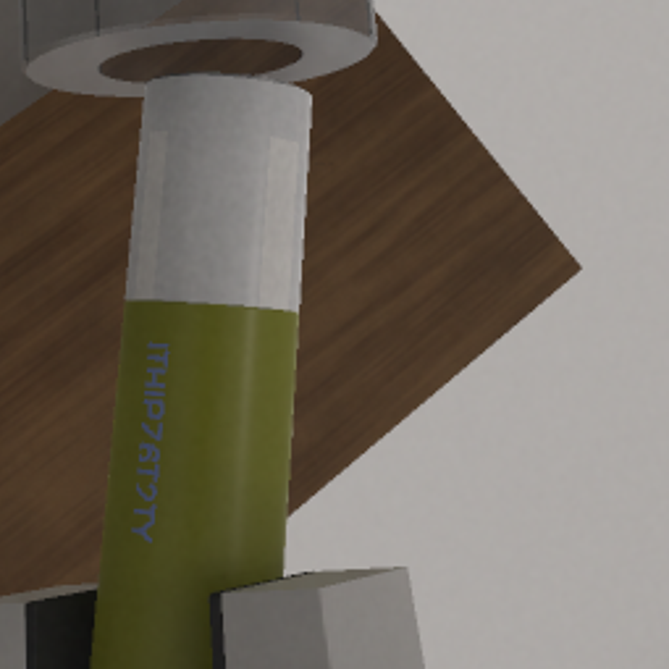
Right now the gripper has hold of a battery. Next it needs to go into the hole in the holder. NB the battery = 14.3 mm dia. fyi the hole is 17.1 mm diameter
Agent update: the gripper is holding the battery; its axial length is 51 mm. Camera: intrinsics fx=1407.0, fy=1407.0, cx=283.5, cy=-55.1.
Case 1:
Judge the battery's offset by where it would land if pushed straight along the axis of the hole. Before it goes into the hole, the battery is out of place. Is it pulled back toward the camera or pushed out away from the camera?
Pushed out
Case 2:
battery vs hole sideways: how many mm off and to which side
2.2 mm, right
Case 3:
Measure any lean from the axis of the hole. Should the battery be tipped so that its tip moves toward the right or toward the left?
Its tip should move toward the left.
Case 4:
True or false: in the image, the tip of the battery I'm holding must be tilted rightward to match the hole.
False
